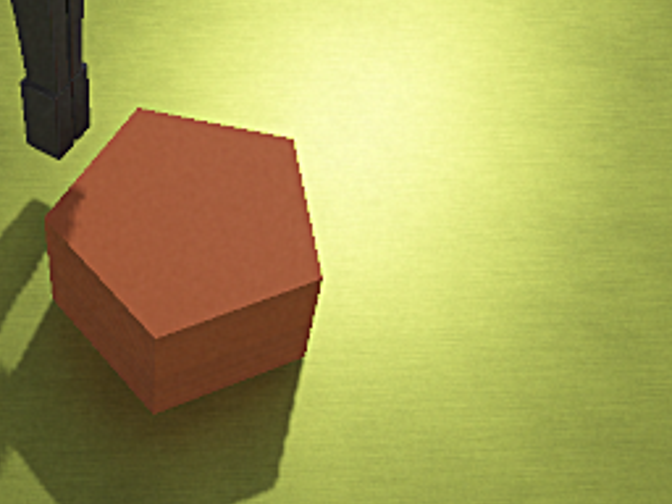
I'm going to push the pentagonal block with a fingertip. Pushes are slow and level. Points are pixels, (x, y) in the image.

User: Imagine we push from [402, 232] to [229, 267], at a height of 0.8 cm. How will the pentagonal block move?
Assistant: It slides along with almost no turn.
